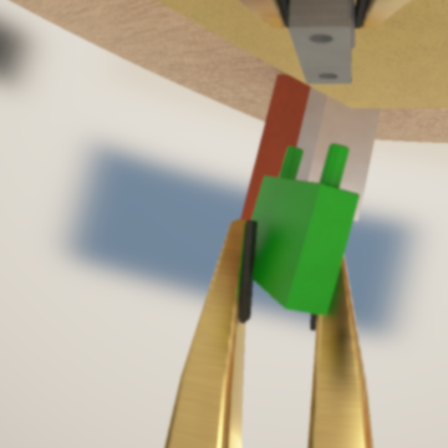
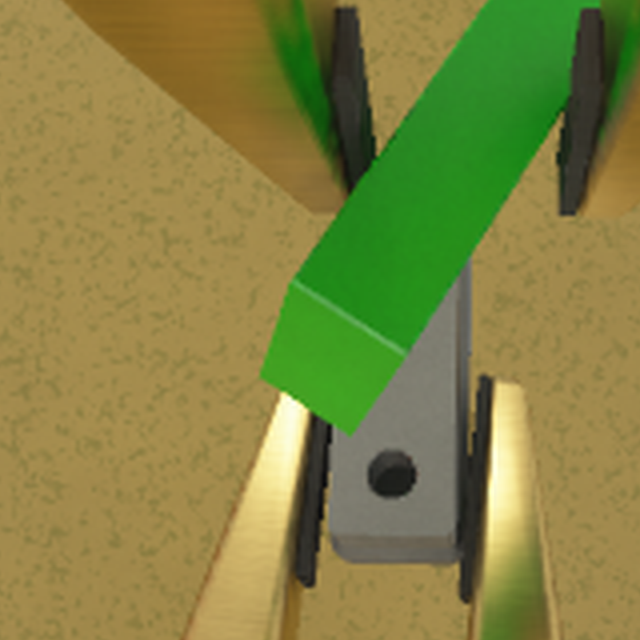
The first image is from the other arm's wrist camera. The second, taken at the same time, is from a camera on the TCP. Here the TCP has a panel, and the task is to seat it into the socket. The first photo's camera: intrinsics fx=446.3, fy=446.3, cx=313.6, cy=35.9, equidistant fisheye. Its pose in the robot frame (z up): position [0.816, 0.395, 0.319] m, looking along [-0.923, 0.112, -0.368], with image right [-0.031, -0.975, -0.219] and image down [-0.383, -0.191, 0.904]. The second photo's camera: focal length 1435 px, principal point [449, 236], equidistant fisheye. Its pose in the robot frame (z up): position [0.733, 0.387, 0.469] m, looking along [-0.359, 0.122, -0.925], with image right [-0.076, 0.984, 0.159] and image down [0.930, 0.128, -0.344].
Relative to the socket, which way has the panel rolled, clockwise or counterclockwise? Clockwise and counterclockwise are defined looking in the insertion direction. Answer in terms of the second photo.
Clockwise
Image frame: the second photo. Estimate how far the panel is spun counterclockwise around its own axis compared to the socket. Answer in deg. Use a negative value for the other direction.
-30
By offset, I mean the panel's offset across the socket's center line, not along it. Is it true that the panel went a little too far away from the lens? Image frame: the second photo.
Yes
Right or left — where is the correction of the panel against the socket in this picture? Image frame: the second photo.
Left
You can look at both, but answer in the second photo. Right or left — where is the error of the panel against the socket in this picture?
Right
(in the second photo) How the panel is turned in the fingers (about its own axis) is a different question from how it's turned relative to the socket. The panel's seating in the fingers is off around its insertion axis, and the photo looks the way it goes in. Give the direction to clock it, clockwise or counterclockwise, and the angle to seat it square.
counterclockwise, 30°
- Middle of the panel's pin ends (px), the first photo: [315, 147]
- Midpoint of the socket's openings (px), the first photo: [324, 60]
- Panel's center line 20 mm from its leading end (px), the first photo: [299, 206]
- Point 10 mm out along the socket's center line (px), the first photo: [324, 88]
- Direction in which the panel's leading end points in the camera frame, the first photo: [0.26, -0.89, 0.37]
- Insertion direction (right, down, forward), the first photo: [0.02, -0.91, 0.41]
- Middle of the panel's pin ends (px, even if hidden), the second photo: [400, 268]
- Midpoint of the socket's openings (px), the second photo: [395, 355]
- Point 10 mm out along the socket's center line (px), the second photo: [389, 336]
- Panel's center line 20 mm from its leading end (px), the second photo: [430, 213]
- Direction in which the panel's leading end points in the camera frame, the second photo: [-0.20, 0.33, 0.92]
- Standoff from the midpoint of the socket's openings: 28.8 mm
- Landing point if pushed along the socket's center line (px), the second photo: [414, 332]
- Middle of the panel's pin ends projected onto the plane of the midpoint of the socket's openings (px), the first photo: [317, 63]
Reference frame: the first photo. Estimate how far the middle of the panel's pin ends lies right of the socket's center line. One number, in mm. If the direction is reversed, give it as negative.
-2.4
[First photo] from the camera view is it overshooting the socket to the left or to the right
to the left
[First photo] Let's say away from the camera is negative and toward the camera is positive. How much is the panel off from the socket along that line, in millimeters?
-3.8 mm
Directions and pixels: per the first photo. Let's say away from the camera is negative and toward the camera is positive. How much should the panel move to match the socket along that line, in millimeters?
+3.8 mm
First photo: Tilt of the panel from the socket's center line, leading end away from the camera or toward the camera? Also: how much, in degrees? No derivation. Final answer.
1° toward
